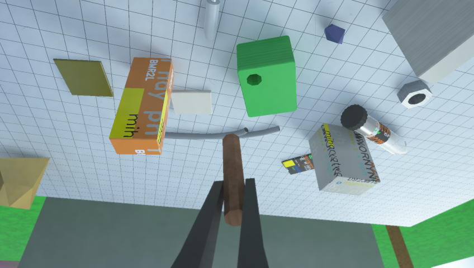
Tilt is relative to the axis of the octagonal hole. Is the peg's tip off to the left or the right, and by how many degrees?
The left, 3.0°
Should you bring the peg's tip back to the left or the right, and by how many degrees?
The right, 3.0°
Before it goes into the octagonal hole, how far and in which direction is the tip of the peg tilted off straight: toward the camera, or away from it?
20.6° away from the camera
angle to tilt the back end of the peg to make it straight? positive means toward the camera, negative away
-20.6°
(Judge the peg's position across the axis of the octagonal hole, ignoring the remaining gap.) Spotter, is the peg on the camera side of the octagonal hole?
Yes
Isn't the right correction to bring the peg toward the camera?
No
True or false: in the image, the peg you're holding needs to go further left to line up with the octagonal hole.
False
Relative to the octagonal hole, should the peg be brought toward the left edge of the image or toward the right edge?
It should be brought toward the right edge.
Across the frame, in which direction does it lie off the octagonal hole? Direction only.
left
